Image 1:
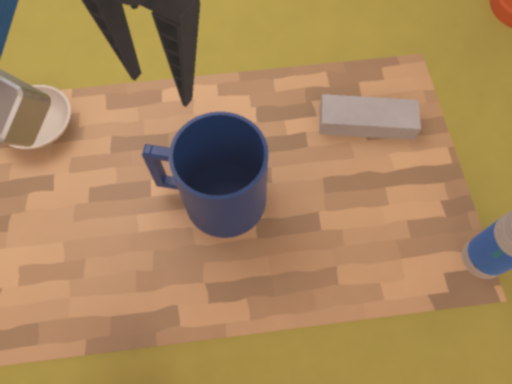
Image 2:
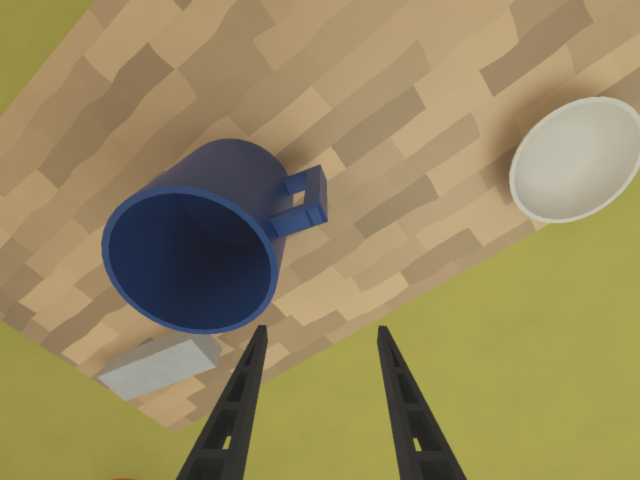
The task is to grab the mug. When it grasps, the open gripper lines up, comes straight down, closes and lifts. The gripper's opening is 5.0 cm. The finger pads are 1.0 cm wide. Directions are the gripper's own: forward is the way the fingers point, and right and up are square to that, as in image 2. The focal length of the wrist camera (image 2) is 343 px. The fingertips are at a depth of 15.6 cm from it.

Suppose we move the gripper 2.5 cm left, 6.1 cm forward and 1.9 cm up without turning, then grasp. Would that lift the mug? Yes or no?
Yes
